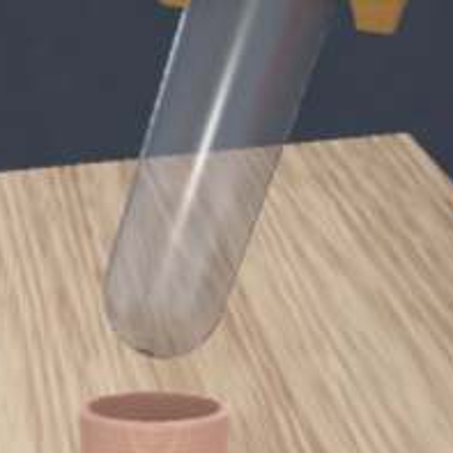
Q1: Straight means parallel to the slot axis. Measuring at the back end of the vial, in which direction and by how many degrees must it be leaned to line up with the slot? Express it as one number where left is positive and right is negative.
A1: +19°

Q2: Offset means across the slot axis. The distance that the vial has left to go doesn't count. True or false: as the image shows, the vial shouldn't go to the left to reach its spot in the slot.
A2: True

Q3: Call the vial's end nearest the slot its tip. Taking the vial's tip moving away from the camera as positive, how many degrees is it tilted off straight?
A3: 4°
